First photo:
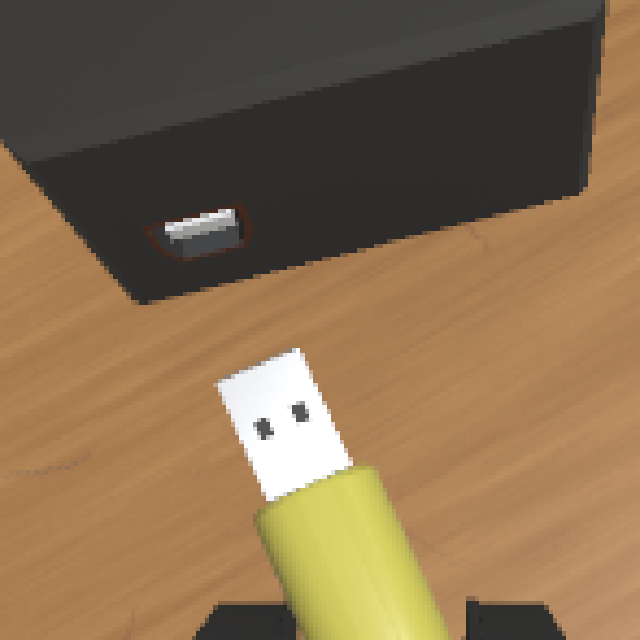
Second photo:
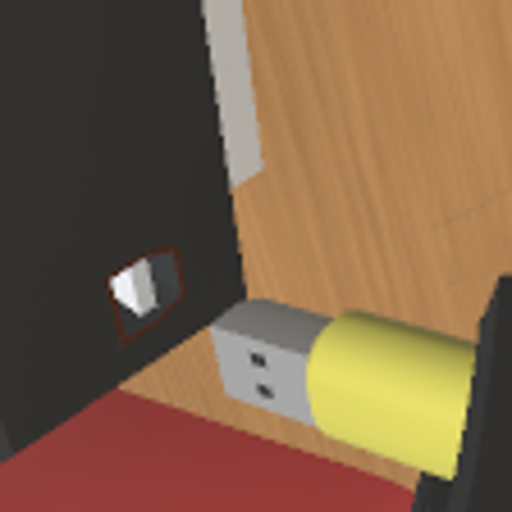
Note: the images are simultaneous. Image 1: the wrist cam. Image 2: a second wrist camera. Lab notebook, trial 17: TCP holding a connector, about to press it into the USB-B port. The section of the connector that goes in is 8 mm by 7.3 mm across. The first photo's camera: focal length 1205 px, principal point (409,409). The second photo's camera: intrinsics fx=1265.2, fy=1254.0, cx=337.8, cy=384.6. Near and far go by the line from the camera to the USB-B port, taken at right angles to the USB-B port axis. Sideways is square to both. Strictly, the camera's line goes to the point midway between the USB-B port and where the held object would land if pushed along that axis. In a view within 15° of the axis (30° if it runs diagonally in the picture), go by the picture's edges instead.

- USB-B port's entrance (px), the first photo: (203,235)
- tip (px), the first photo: (259,371)
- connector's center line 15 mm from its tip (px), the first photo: (325,519)
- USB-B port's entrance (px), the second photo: (148,291)
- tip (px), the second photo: (241,340)
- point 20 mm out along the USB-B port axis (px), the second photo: (279,386)
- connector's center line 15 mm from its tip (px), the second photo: (367,380)
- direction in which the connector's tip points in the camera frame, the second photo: [-0.78, -0.26, 0.56]
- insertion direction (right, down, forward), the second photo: [-0.70, -0.49, 0.52]
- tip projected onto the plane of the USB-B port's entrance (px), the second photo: (144,271)
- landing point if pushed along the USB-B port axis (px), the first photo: (230,229)
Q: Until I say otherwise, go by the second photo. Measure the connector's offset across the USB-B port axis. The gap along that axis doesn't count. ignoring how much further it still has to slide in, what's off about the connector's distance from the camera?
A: it's too close
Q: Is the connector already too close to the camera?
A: Yes
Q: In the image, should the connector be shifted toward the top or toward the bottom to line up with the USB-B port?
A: Toward the bottom
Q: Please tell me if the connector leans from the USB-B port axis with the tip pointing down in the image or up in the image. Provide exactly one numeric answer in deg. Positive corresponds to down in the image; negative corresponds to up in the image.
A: 14
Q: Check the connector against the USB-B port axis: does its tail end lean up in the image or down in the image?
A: up
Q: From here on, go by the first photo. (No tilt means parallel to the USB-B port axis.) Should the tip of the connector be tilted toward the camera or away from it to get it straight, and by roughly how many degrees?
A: Away from the camera, 8°
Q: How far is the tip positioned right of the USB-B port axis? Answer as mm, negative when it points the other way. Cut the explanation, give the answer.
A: 3
